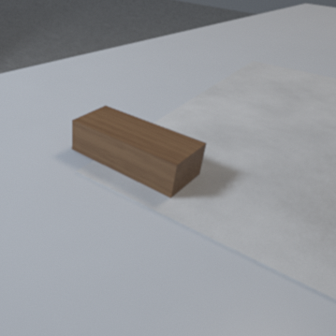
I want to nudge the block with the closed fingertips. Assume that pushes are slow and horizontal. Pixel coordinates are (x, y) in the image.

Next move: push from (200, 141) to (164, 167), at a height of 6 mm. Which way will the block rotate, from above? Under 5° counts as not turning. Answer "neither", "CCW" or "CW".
CW
